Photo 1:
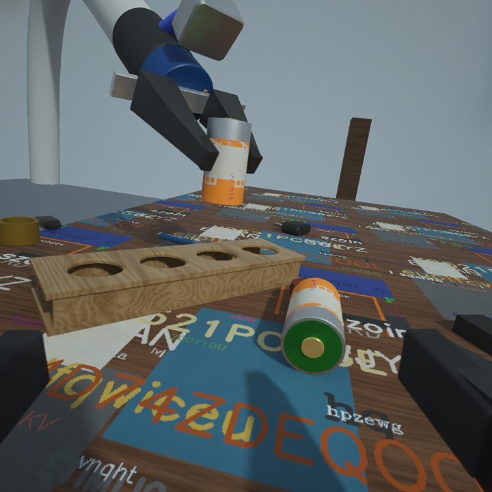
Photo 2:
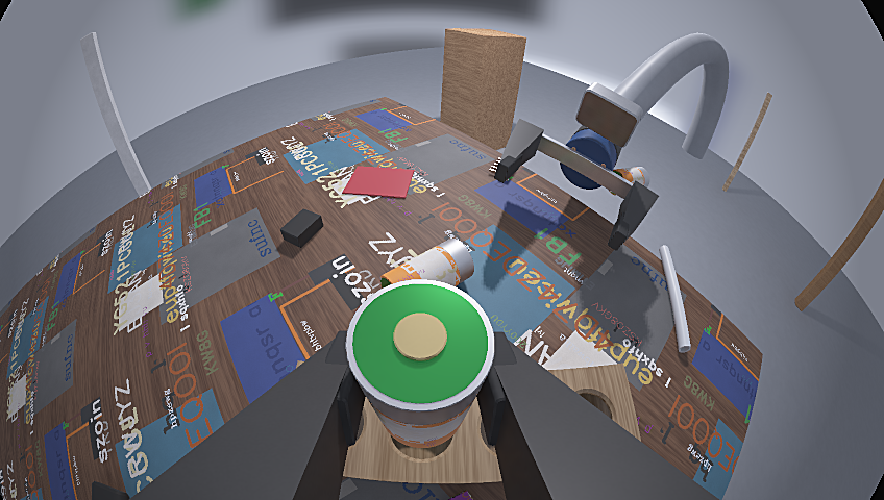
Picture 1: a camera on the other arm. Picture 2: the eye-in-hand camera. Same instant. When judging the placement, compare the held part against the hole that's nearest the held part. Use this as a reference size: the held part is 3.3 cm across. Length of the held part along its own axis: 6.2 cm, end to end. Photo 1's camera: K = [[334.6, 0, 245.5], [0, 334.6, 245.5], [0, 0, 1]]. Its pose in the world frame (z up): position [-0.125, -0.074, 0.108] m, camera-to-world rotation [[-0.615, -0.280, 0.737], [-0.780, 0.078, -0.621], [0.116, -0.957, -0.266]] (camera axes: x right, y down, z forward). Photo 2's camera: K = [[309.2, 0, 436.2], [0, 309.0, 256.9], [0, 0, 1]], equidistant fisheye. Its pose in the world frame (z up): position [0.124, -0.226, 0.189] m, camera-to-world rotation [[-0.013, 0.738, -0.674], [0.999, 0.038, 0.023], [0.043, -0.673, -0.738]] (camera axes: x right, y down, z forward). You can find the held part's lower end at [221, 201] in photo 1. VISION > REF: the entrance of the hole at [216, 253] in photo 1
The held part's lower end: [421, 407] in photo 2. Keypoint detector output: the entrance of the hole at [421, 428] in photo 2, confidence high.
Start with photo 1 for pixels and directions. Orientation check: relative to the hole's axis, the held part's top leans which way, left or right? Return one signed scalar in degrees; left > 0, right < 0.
0
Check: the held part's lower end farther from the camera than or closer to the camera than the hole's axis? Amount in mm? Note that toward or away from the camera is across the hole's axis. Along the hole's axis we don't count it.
0.2 mm closer
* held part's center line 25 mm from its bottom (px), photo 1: [225, 169]
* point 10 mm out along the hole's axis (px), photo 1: [217, 241]
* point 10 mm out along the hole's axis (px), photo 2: [421, 424]
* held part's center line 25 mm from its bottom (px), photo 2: [421, 388]
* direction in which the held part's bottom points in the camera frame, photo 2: [-0.04, 0.67, 0.74]
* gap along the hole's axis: 43.2 mm
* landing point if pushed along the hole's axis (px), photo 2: [421, 427]
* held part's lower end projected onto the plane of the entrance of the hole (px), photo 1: [216, 253]
